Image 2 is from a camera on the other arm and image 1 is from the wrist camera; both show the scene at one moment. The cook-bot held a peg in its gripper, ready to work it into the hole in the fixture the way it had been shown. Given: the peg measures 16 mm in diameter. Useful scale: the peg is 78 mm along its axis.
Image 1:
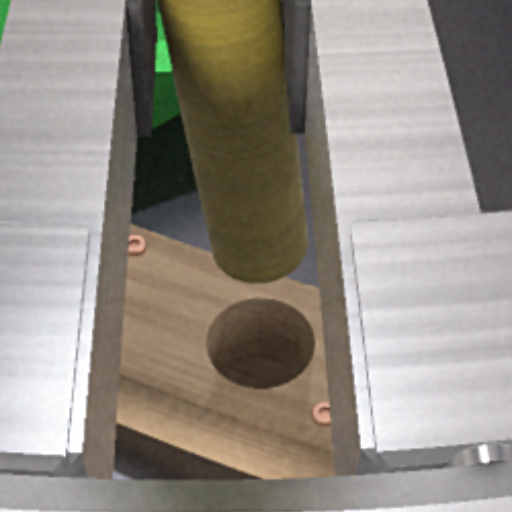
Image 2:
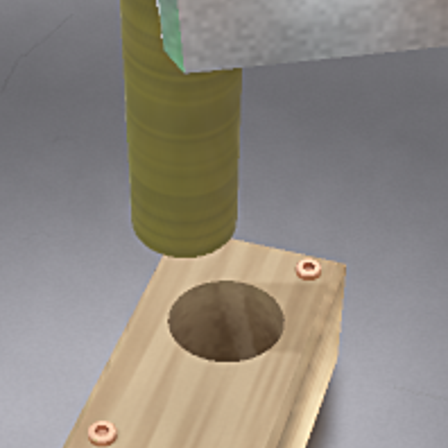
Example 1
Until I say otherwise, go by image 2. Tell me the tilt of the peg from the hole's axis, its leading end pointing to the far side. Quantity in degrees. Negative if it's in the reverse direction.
6
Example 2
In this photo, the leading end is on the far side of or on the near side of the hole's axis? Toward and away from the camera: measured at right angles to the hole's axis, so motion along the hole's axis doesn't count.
Near side
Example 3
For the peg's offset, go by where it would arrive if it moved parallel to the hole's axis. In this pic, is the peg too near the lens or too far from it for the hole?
Too near
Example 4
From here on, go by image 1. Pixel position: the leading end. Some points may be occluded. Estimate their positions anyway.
(259, 244)
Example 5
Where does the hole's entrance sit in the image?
(260, 342)
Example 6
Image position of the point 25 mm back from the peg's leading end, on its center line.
(244, 150)
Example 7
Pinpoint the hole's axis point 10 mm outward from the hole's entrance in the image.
(261, 314)
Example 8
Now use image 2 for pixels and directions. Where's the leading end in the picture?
(184, 219)
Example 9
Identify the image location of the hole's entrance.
(226, 320)
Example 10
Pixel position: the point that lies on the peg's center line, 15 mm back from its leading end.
(183, 145)
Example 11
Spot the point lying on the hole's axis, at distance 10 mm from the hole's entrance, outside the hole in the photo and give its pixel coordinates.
(226, 275)
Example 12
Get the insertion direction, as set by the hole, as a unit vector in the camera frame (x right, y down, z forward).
[-0.04, 0.66, 0.75]
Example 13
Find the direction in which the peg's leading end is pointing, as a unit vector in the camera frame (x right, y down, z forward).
[-0.06, 0.58, 0.81]
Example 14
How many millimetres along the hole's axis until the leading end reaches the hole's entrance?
22.3 mm
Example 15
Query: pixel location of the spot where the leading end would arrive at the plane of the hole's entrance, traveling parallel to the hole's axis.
(186, 324)
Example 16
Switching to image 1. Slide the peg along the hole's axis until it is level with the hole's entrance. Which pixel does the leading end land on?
(258, 311)
